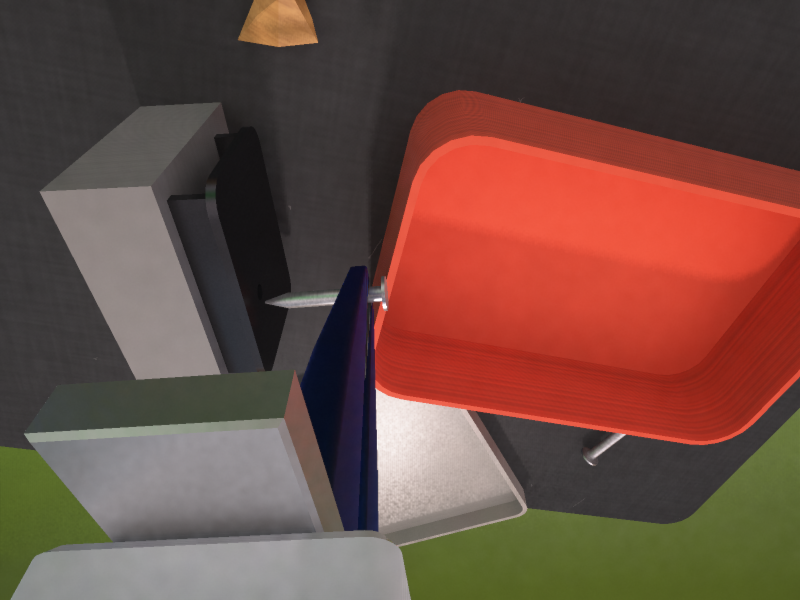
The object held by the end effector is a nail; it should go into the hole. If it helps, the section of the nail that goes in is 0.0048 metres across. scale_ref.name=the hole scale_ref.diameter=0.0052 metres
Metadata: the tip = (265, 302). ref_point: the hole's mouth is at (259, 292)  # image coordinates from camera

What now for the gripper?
Move the nail 3 mm toward the top of the picture and 4 mm away from the viewer. Then guide it straight in.
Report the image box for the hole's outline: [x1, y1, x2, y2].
[257, 283, 262, 300]
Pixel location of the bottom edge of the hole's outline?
(260, 300)
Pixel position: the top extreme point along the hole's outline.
(259, 283)
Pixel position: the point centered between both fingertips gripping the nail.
(362, 285)
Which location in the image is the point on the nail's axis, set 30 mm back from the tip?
(362, 295)
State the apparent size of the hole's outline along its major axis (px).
17 px
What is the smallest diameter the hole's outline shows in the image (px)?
5 px
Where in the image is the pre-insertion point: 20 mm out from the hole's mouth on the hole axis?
(323, 289)
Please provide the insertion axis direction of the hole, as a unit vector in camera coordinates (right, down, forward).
[-1.00, 0.04, 0.03]
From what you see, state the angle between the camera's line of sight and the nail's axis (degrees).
72°
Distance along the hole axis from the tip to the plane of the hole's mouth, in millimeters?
3 mm
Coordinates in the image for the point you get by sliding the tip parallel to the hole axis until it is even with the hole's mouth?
(256, 302)
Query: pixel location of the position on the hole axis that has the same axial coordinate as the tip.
(268, 291)
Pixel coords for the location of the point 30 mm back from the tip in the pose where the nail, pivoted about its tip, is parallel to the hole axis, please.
(363, 298)
